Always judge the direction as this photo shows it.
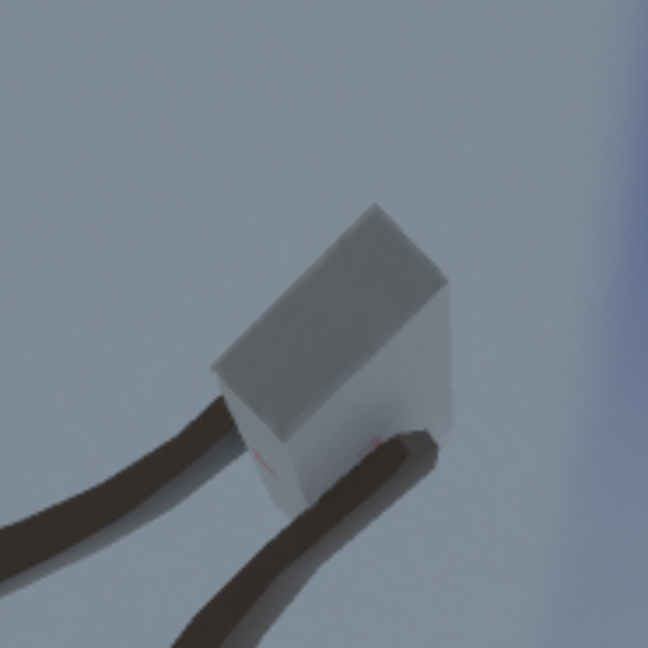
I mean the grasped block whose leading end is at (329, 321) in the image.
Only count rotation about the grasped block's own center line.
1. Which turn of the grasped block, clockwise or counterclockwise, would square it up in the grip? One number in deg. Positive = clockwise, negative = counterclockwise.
9

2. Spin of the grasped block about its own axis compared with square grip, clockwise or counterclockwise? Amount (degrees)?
counterclockwise, 9 degrees
